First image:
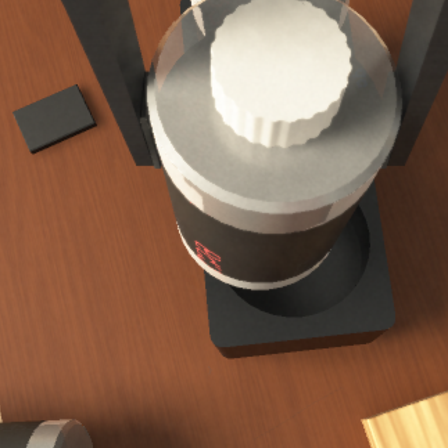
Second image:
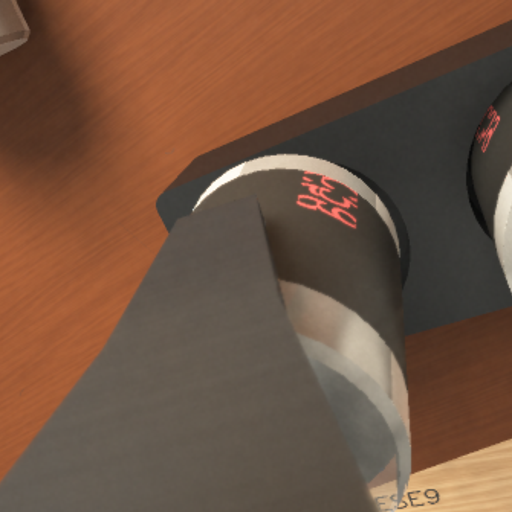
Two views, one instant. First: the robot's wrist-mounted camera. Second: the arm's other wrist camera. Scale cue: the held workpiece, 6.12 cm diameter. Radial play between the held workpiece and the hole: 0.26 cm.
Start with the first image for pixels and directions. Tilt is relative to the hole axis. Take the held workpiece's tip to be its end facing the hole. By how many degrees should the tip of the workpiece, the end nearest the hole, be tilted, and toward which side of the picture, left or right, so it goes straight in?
4° to the right
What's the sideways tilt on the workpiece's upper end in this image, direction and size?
Right, 4°
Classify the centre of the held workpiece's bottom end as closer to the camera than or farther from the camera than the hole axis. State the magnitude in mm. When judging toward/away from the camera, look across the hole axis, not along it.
Farther, 1.1 mm
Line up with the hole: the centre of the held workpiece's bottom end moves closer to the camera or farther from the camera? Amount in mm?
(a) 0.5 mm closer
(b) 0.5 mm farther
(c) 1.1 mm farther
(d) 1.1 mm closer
d
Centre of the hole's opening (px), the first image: (292, 241)
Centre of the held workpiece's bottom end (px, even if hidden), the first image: (258, 211)
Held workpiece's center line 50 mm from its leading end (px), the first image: (267, 152)
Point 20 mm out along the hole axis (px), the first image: (294, 226)
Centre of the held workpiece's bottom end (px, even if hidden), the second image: (290, 258)
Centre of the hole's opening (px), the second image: (309, 258)
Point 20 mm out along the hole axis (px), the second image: (303, 283)
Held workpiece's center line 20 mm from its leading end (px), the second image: (282, 292)
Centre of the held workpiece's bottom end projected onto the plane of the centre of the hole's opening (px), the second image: (303, 219)
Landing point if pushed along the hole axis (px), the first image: (260, 237)
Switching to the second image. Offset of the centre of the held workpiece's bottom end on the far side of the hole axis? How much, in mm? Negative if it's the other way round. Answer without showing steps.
-12.7
